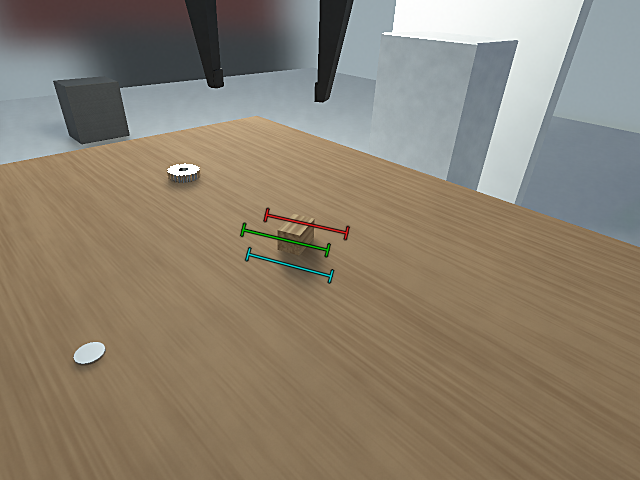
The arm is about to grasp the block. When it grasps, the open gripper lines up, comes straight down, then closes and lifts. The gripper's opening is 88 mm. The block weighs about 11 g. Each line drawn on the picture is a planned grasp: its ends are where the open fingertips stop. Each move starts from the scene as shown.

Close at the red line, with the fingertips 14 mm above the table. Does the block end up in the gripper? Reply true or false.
true

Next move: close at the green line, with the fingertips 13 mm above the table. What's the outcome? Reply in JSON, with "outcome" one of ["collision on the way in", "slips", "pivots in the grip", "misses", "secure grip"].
{"outcome": "secure grip"}

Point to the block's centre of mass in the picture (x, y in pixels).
(296, 234)
